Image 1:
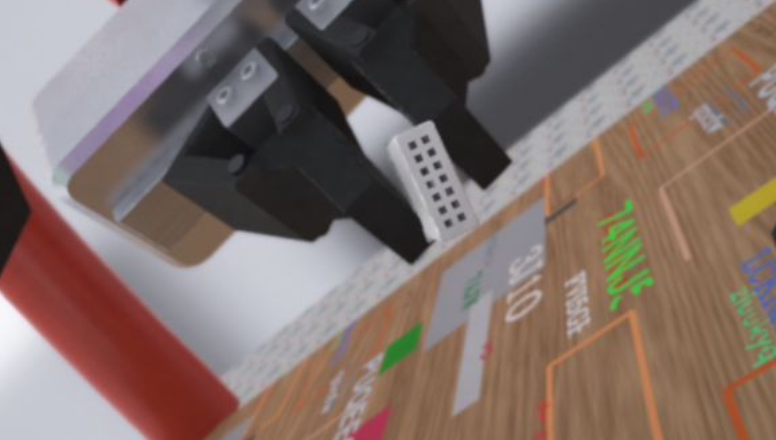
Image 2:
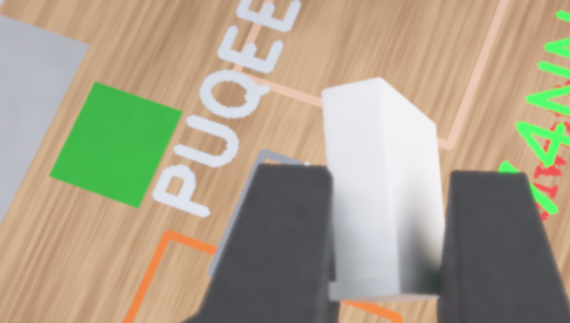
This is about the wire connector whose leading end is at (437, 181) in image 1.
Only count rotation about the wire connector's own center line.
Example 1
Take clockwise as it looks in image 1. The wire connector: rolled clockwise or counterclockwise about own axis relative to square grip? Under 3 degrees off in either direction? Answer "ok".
clockwise
